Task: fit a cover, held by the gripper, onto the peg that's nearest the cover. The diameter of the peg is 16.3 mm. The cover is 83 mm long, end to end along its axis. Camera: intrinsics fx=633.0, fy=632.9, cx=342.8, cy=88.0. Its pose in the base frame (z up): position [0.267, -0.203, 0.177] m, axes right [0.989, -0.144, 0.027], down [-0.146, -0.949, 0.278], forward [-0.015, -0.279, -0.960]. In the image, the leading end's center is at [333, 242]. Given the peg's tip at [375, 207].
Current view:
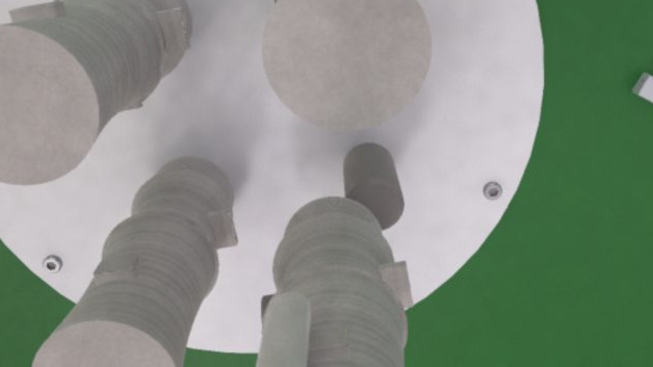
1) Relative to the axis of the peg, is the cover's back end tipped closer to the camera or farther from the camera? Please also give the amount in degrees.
4° closer

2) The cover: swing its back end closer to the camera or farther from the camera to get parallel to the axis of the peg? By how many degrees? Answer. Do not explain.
4° farther

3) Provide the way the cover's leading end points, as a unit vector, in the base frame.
[-0.01, -0.07, -1.00]

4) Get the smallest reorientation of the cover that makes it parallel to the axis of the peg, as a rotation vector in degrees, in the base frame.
[4, 0, 0]

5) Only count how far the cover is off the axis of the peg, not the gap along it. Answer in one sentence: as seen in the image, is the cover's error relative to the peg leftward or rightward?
Its error is leftward.

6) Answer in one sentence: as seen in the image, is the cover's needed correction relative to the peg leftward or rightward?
Its needed correction is rightward.

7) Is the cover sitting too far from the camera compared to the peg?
Yes

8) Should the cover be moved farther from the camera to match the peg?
No
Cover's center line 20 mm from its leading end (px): [334, 280]
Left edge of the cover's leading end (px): [283, 247]
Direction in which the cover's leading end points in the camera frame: [-0.02, -0.21, 0.98]

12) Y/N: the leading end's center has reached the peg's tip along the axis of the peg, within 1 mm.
No
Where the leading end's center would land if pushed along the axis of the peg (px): [333, 233]
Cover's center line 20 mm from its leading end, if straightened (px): [334, 285]
